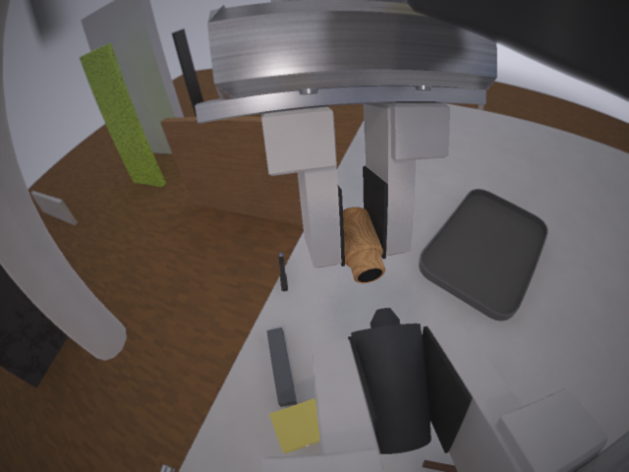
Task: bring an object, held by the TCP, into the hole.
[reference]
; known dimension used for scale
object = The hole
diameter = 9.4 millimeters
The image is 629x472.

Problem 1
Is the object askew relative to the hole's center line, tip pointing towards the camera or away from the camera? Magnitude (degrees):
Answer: 11.1° towards
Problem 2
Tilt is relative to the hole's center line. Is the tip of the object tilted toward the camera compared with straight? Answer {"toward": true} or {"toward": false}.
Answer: {"toward": true}
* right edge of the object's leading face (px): (390, 308)
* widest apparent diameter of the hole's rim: 26 px
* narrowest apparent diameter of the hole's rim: 12 px
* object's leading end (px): (383, 309)
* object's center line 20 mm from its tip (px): (390, 374)
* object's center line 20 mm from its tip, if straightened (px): (402, 370)
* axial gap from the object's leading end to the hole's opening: 17.2 mm
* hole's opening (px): (370, 275)
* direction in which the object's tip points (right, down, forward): [-0.06, -0.91, 0.40]
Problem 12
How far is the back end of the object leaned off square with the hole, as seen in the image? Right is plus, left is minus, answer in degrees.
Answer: -10.8°
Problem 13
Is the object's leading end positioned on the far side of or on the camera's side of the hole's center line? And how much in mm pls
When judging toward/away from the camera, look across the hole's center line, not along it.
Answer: 9.3 mm to the camera's side
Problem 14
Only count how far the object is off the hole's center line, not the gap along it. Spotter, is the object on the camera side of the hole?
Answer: Yes
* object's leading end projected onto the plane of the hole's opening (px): (368, 262)
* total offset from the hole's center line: 9.3 mm
